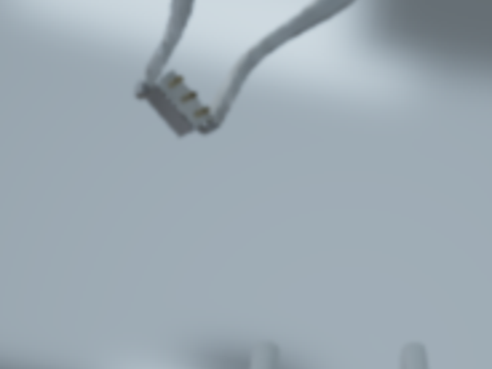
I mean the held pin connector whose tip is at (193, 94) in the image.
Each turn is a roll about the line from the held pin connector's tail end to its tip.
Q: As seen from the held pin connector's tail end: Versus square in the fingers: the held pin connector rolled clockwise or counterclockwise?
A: counterclockwise
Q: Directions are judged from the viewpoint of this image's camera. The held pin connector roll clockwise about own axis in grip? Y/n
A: yes
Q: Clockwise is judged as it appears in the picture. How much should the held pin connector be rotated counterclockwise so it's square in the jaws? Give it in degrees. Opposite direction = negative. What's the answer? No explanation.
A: 20
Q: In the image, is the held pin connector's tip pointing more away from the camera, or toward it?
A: toward
